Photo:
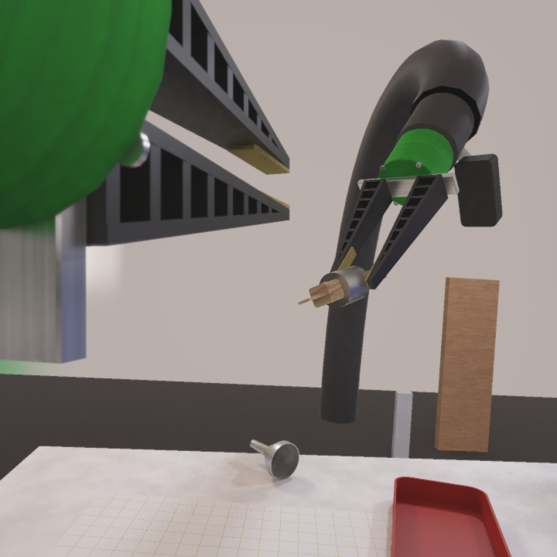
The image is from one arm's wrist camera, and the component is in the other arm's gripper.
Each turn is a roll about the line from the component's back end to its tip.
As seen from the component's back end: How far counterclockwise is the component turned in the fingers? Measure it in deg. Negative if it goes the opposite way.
-22
